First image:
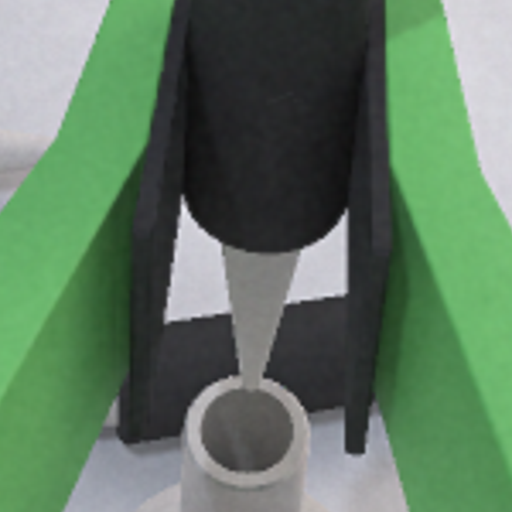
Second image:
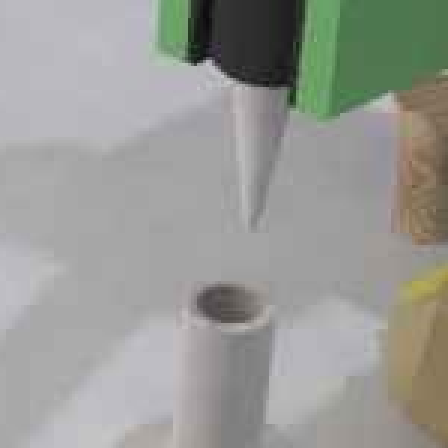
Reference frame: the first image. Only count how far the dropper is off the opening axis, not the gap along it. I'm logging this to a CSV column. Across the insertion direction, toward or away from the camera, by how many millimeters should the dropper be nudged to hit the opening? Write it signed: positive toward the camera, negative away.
-3.3
